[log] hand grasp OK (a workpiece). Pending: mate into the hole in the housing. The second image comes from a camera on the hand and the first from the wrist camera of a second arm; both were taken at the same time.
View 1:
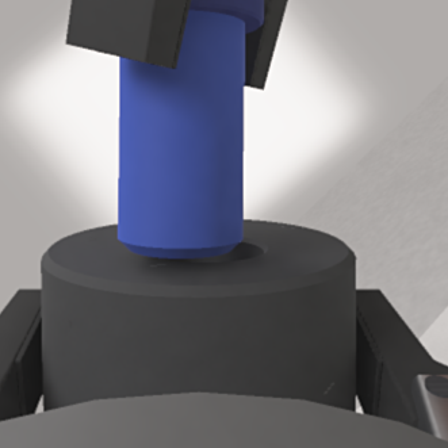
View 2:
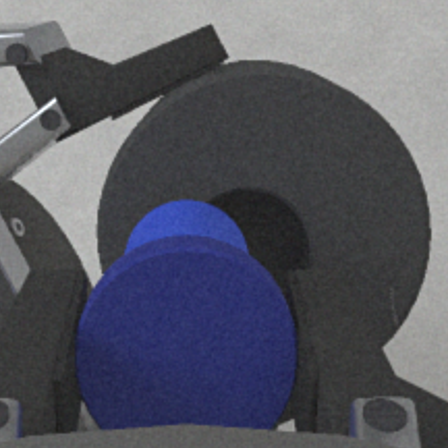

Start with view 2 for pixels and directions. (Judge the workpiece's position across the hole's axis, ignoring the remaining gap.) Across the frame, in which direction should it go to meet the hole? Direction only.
right
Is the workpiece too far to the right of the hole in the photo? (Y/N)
N
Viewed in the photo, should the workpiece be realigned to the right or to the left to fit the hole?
Right
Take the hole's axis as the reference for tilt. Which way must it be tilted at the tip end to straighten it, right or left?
right
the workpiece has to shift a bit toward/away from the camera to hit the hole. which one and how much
toward, 0.7 mm
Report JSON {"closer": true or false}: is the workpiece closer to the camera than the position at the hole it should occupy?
{"closer": false}
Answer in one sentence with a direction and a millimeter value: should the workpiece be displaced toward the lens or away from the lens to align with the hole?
It should be displaced 0.7 mm toward the lens.
